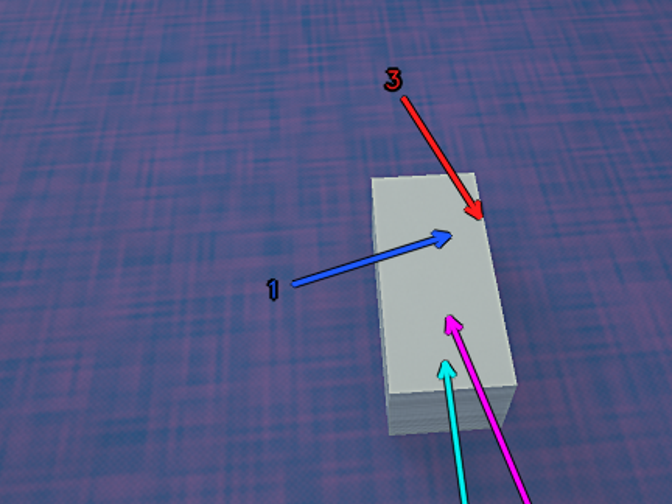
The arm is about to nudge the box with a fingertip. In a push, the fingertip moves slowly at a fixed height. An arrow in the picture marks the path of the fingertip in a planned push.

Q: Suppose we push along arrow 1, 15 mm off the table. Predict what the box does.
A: It slides, and turns clockwise by about 45° (seen from above).
